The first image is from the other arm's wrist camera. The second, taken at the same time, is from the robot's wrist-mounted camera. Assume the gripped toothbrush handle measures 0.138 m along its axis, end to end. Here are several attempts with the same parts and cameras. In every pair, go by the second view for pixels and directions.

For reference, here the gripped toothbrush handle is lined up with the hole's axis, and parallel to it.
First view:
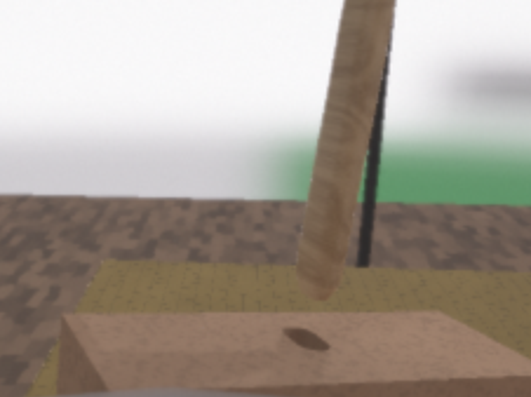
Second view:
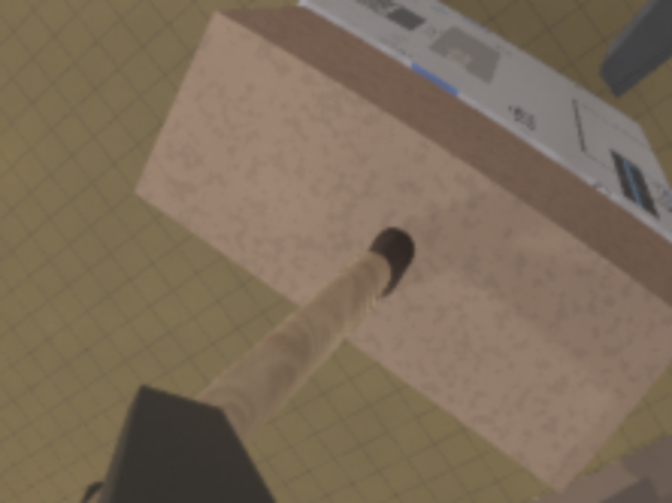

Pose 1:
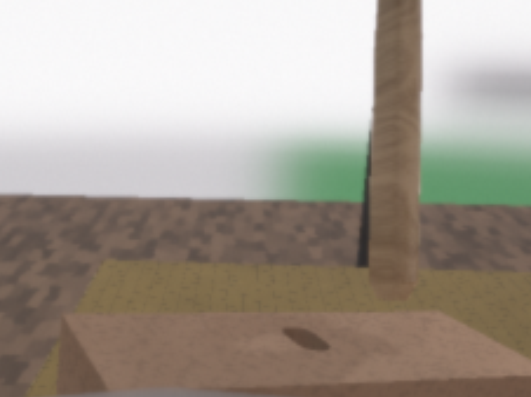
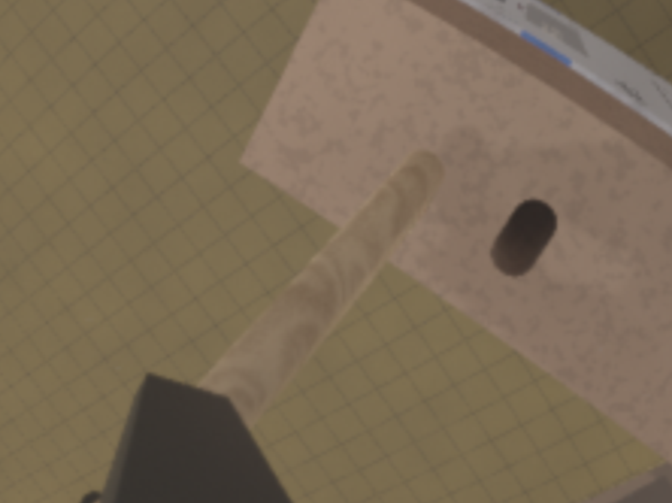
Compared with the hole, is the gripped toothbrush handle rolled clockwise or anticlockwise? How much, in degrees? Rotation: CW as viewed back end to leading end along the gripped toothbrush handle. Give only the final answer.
0.0°
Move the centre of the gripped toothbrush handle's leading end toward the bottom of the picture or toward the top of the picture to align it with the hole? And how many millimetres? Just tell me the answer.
Down, 10.3 mm
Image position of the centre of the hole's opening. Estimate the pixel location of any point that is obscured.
(523, 238)
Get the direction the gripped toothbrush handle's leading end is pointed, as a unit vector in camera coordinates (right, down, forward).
[0.59, -0.52, 0.62]

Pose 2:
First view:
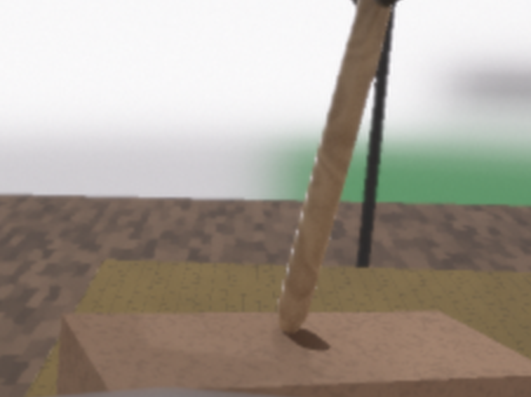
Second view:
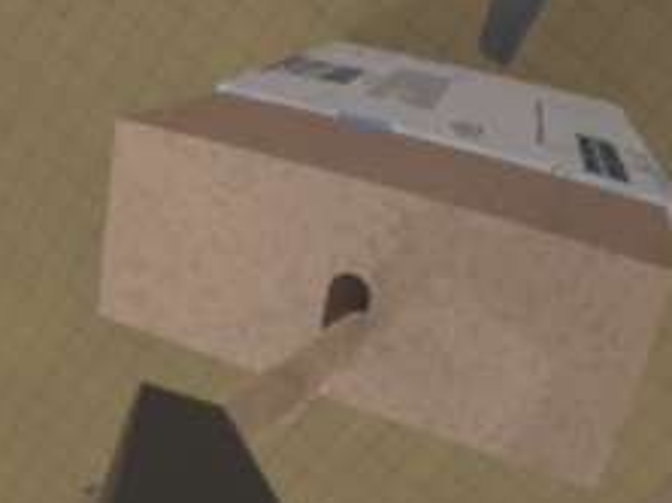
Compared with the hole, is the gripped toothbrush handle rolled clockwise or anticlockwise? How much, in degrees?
Clockwise, 29.4°
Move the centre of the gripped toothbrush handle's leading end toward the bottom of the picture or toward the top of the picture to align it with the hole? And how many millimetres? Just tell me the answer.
Up, 3.9 mm
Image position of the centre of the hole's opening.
(345, 311)
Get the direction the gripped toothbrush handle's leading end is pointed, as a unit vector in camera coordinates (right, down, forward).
[0.49, -0.15, 0.86]

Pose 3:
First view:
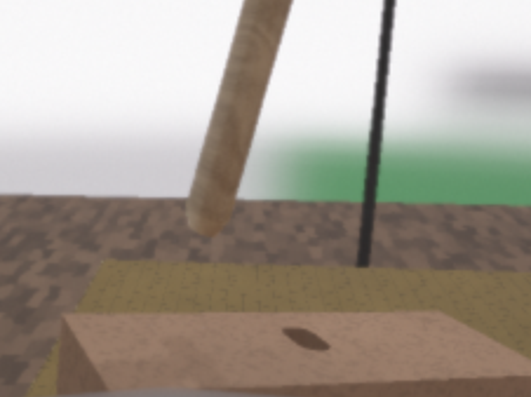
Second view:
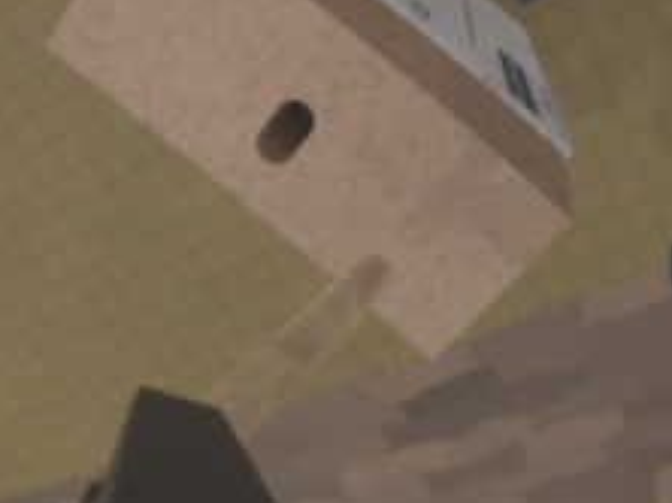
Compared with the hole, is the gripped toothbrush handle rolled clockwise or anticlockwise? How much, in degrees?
Clockwise, 0.9°
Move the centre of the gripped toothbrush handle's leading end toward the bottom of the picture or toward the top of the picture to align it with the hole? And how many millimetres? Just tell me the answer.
Up, 16.6 mm
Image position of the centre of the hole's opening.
(285, 132)
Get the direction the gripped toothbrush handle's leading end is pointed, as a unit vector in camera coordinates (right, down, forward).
[0.51, -0.30, 0.81]

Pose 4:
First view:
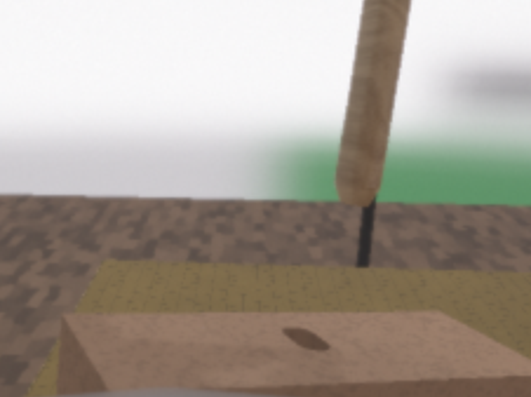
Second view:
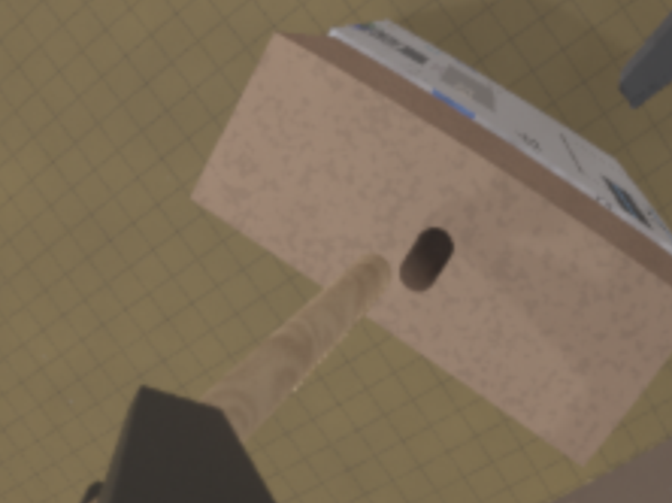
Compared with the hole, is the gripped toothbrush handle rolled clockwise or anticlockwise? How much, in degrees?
Clockwise, 6.2°
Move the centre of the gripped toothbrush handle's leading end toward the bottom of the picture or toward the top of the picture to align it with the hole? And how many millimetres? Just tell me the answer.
Down, 2.6 mm
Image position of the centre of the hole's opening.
(426, 260)
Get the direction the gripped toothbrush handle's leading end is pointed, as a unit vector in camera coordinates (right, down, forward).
[0.51, -0.30, 0.81]

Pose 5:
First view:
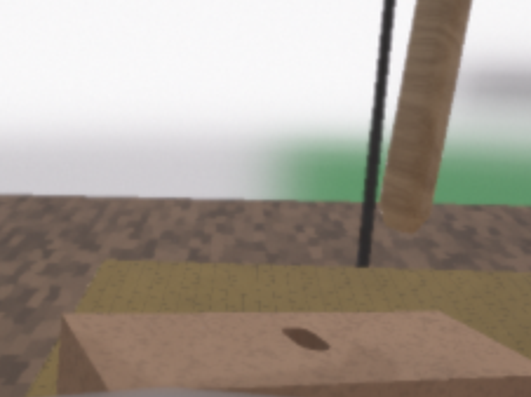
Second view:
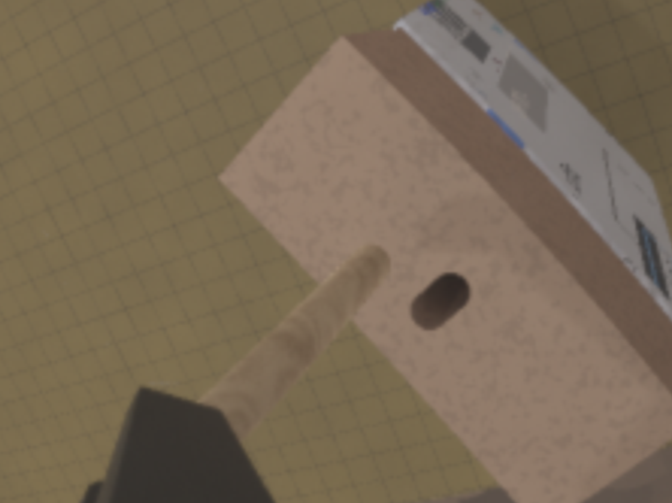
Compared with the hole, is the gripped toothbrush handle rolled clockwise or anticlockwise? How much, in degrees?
Anticlockwise, 1.2°
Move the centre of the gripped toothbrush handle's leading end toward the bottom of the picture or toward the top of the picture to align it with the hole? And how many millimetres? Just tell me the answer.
Down, 13.1 mm
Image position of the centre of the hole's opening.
(440, 301)
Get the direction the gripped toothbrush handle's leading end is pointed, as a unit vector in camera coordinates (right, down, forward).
[0.50, -0.32, 0.80]
